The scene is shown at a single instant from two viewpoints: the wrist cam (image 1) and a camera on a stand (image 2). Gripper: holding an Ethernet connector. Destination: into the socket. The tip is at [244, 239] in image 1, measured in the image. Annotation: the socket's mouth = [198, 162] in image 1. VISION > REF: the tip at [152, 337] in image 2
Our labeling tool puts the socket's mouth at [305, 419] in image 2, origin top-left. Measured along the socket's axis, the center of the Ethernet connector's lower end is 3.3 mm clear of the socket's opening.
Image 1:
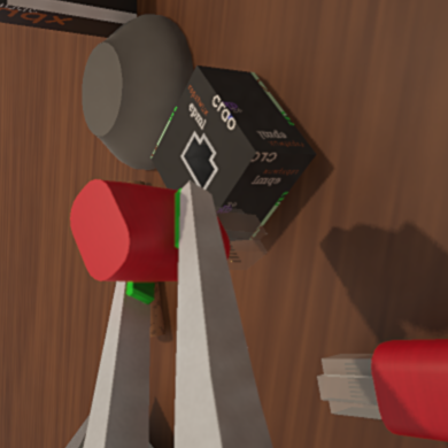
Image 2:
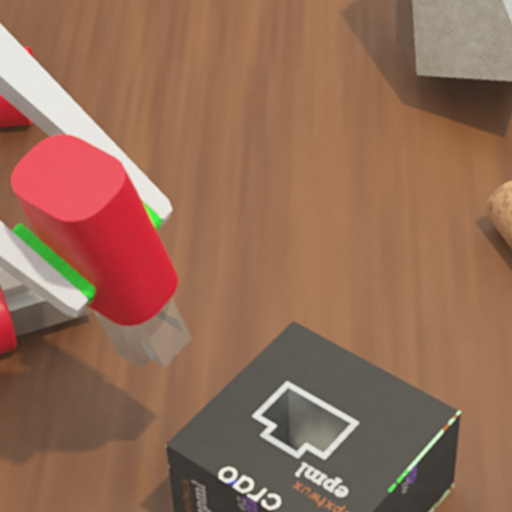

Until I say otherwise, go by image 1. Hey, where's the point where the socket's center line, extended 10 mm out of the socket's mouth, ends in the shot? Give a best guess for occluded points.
[165, 162]
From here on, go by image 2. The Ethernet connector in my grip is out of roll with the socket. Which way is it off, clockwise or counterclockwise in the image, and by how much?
Clockwise, by 3°.
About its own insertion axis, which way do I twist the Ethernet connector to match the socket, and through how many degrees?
Counterclockwise, through 3 degrees.
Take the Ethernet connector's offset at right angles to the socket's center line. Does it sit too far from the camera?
Yes.
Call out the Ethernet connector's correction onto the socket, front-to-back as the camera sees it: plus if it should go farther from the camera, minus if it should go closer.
-16.2 mm
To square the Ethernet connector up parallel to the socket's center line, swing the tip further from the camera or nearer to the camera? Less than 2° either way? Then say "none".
Nearer
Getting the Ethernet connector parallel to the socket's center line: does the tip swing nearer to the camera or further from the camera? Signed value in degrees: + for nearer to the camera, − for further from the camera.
8
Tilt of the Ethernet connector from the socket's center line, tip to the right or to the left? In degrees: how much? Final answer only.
Right, 12°
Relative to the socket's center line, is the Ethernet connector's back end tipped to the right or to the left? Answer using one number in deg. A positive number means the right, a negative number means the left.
-12
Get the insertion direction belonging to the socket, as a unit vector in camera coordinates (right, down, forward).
[0.06, 0.71, 0.70]
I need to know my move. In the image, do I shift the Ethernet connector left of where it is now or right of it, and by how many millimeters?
Right of it, 22.8 mm
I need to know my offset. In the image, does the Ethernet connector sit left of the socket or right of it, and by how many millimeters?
Left of it, 22.8 mm
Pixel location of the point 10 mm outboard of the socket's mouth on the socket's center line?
[304, 376]
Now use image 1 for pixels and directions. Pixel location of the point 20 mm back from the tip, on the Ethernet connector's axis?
[182, 235]
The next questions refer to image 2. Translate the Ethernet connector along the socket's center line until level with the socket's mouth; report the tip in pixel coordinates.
[154, 352]
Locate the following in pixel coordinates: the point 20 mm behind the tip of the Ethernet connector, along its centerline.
[114, 264]
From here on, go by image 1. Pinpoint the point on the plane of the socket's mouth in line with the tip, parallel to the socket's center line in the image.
[256, 238]
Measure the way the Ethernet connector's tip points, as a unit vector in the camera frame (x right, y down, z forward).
[0.71, 0.07, 0.70]
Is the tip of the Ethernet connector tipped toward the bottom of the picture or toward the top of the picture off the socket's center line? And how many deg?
Down, 6°
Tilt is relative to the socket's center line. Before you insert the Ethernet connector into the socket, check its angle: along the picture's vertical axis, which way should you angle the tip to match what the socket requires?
Up
